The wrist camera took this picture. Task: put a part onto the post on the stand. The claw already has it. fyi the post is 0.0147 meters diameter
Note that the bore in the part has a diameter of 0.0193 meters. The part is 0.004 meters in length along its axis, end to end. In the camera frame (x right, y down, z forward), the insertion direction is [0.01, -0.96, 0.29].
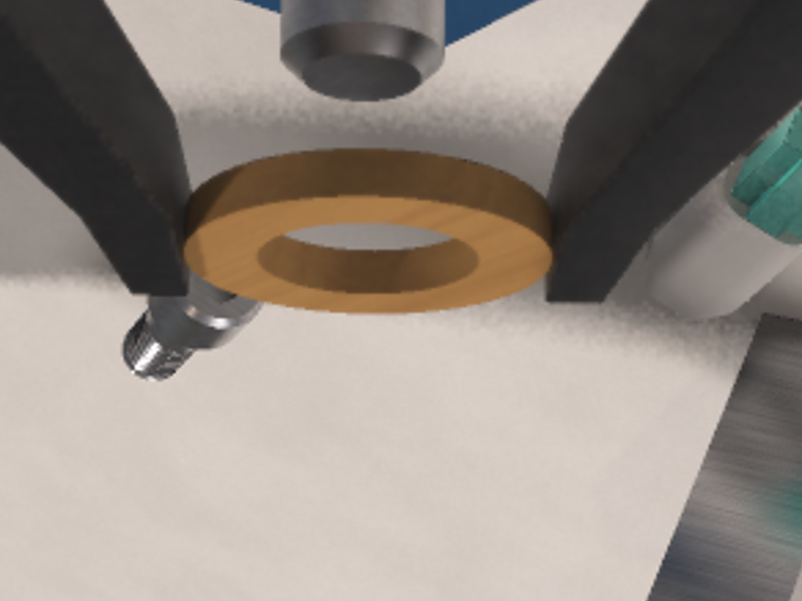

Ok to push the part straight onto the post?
Yes. It's lined up and straight, so push it straight on.
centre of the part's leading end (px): (369, 214)
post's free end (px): (361, 77)
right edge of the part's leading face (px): (551, 218)
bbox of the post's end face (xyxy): [301, 52, 421, 101]
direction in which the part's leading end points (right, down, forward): [0.01, -0.96, 0.29]
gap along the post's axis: 12.7 mm
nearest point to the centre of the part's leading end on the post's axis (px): (359, 212)
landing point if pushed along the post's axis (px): (371, 80)
